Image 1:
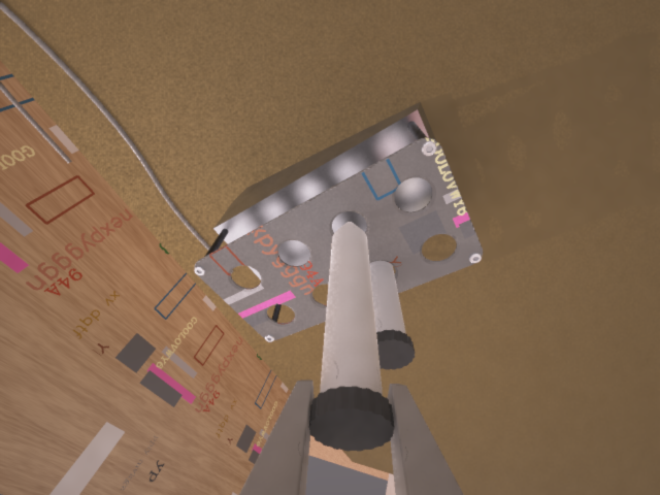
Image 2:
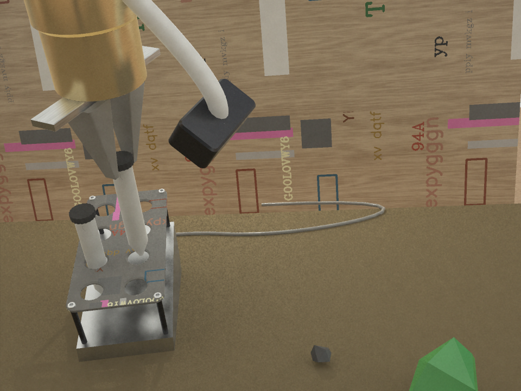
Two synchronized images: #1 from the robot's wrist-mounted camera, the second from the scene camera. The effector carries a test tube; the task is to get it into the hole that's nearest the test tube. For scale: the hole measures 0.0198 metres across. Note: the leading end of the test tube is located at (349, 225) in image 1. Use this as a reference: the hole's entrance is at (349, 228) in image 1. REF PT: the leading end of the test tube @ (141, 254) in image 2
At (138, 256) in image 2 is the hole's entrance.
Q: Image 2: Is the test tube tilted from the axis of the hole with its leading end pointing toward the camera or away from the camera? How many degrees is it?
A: 0°

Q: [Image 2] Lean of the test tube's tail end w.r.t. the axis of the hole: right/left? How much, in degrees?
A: 0°

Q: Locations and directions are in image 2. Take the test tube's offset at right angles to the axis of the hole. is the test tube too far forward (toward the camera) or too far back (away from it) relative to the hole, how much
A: too far forward, 2.7 mm

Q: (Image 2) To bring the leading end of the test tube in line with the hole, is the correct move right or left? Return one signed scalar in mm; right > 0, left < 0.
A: -3.1

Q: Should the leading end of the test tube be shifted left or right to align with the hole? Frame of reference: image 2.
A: Left

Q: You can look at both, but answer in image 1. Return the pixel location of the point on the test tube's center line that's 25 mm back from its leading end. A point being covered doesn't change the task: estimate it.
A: (349, 251)

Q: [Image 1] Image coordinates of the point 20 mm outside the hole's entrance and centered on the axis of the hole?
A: (349, 248)

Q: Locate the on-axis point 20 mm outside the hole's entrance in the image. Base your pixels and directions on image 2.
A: (134, 239)

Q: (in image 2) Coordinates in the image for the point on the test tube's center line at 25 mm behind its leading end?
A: (136, 233)

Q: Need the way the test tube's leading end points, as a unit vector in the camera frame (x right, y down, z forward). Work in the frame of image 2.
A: [0.04, 0.80, 0.60]

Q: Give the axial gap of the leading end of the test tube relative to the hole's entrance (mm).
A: 3.9

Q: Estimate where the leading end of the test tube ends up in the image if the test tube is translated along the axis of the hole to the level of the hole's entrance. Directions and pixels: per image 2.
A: (141, 257)

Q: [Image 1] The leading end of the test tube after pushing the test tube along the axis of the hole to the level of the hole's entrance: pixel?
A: (349, 221)
